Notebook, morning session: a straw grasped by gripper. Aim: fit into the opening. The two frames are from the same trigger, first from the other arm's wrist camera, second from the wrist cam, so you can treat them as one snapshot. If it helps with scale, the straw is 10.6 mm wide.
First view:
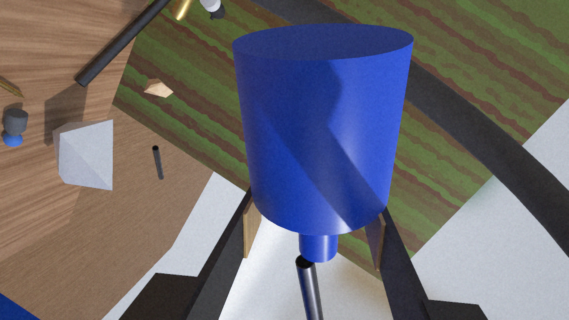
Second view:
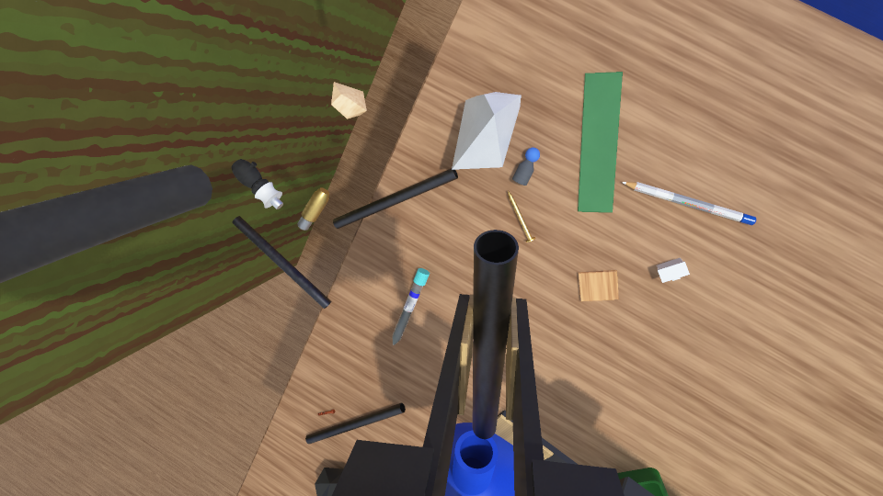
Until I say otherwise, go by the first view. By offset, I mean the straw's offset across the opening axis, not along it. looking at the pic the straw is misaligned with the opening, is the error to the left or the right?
to the left

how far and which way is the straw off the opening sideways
6.9 mm left

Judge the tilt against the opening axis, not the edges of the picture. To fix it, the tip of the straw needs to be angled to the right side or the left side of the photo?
It needs to be angled to the right side.

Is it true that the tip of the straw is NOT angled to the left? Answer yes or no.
no

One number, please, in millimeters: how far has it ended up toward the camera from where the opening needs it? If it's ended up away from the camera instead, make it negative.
-1.2 mm

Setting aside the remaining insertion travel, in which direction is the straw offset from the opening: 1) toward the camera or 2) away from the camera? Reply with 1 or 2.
2

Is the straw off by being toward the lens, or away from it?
Away from the lens, 1.2 mm.
